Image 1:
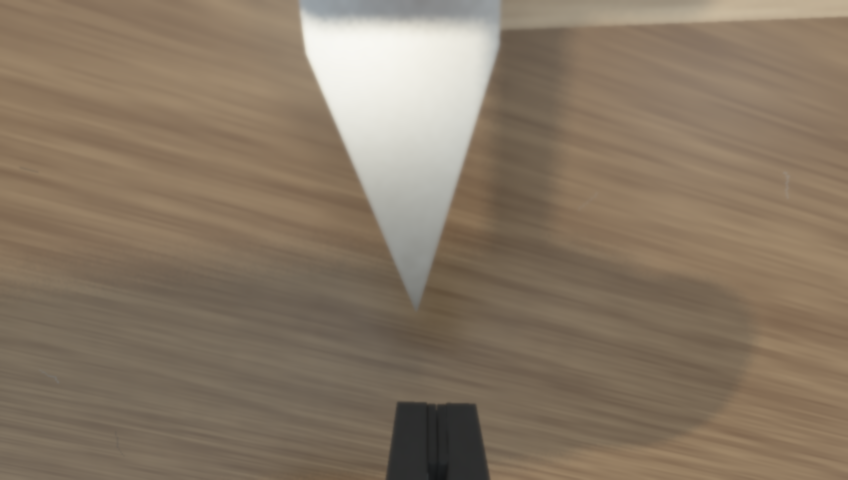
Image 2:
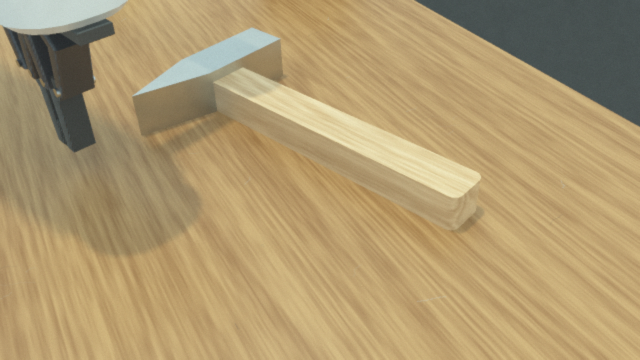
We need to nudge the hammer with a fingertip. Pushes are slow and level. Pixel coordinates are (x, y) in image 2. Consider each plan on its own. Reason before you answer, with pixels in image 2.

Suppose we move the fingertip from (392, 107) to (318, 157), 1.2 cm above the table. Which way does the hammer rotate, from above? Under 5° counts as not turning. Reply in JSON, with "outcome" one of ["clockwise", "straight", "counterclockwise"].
Center of mass: (229, 80)
Looking along the push, its line passes 9.9 cm left of the center of mass.
Pushing on the left turns it clockwise.
Answer: {"outcome": "clockwise"}

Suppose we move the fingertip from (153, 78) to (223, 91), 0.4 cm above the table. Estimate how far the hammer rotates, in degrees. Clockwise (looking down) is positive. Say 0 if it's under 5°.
Center of mass: (229, 80)
The line of the push goes through the center of mass.
That leaves almost no lever to turn it.
Answer: 0

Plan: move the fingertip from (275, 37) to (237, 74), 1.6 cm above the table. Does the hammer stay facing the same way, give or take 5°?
Center of mass: (229, 80)
Looking along the push, its line passes 0.3 cm left of the center of mass.
That leaves almost no lever to turn it.
Answer: Yes.

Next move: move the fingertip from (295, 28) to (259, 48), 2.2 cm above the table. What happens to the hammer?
Center of mass: (229, 80)
Looking along the push, its line passes 0.3 cm right of the center of mass.
That leaves almost no lever to turn it.
Answer: It slides along with almost no turn.

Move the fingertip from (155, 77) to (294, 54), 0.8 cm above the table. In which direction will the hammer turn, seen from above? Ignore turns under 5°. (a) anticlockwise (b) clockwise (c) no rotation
Center of mass: (229, 80)
Looking along the push, its line passes 3.2 cm left of the center of mass.
Pushing on the left turns it clockwise.
Answer: b

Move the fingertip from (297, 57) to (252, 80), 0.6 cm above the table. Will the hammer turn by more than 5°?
Center of mass: (229, 80)
Looking along the push, its line passes 0.1 cm left of the center of mass.
That leaves almost no lever to turn it.
Answer: No

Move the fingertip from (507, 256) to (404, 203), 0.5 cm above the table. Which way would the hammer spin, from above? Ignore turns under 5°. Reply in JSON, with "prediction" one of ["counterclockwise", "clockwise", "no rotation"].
Center of mass: (229, 80)
Looking along the push, its line passes 1.8 cm left of the center of mass.
The fingertip meets that side 45° from head-on, so it slides along it, and the force ends up near the center of mass.
Answer: {"prediction": "no rotation"}
